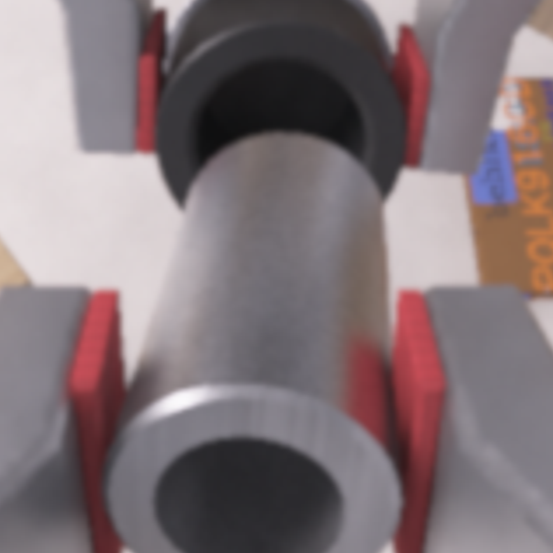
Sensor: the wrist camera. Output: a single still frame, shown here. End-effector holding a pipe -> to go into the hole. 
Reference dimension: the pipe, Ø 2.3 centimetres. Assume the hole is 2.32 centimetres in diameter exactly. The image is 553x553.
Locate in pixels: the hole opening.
x=281, y=144

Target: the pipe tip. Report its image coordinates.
x=285, y=227

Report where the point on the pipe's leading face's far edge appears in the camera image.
x=289, y=313

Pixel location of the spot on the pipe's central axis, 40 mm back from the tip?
x=256, y=450

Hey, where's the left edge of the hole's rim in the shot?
x=195, y=149

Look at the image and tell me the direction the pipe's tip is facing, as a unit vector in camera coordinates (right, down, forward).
[0.09, -0.43, 0.90]

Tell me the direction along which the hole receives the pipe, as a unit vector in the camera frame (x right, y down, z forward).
[0.01, -0.43, 0.90]

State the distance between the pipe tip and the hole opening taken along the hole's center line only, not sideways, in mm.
25 mm

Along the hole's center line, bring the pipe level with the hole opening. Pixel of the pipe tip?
x=281, y=144

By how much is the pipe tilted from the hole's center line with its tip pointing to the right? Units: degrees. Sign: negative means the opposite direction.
4.5

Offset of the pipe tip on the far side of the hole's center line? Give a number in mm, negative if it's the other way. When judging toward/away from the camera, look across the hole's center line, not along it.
0
